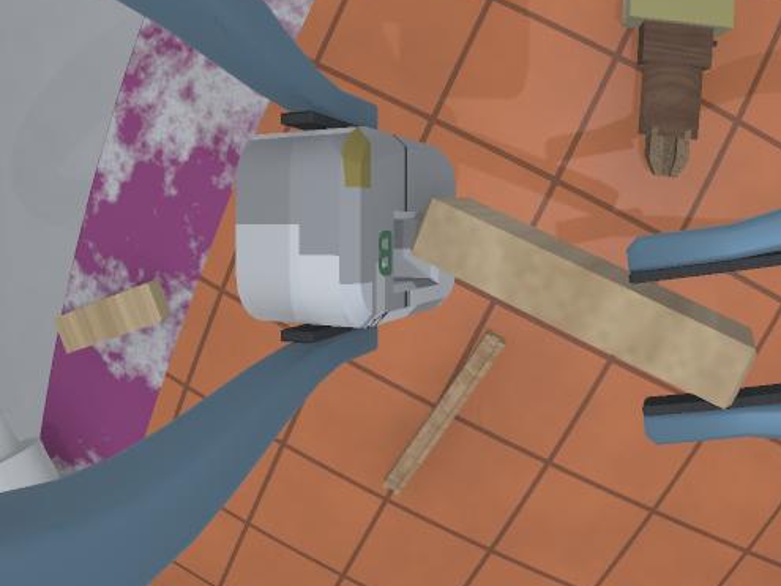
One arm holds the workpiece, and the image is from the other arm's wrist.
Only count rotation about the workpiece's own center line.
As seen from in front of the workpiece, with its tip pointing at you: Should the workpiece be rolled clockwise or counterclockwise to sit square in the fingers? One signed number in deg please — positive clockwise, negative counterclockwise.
1
